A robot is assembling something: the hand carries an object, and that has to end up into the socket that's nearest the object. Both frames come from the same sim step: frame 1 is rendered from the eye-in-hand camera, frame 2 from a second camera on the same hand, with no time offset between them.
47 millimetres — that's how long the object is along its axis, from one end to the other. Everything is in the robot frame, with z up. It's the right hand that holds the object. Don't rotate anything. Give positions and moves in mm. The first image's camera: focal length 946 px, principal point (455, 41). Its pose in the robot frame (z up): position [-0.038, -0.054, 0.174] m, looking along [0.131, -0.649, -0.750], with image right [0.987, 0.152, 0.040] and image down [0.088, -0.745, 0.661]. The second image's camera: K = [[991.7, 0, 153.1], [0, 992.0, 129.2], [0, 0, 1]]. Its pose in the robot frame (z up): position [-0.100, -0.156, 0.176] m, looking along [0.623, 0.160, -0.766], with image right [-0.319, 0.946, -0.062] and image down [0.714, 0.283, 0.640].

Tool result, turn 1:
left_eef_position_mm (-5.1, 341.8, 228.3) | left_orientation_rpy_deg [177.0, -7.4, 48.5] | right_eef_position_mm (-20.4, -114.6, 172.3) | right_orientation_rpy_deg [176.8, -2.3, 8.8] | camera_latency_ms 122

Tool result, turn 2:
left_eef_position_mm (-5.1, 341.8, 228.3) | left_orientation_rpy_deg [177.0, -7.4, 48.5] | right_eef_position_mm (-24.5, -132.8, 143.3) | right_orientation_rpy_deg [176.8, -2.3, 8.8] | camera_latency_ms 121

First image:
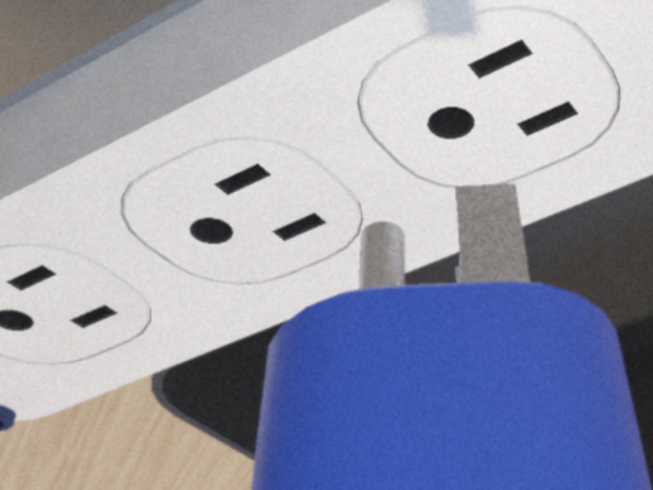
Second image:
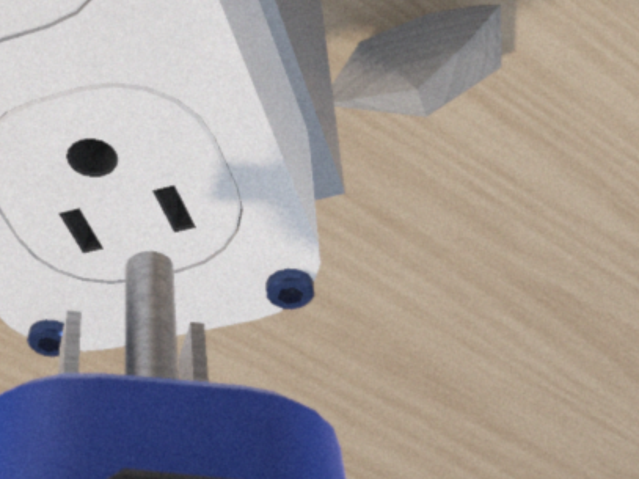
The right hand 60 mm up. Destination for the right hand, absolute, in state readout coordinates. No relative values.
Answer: (-24.5, -132.8, 203.3)
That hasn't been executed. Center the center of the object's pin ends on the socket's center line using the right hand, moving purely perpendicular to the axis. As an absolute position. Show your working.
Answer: Now at (-24.5, -132.8, 143.3)
Move by (7.9, -2.8, 0.0)
x: -24.5 + 7.9 = -16.6
y: -132.8 - 2.8 = -135.6
z: 143.3 + 0.0 = 143.3
=> (-16.6, -135.6, 143.3)
